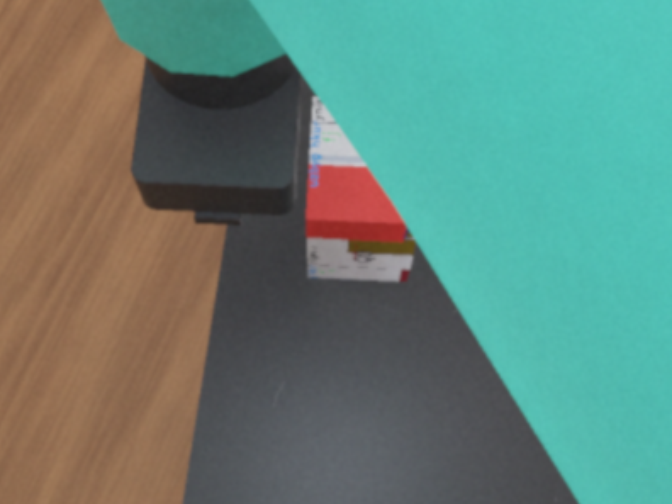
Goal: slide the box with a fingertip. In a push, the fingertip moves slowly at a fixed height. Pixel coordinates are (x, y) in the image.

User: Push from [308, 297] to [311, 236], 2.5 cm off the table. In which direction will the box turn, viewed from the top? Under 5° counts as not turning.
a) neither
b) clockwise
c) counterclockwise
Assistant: b
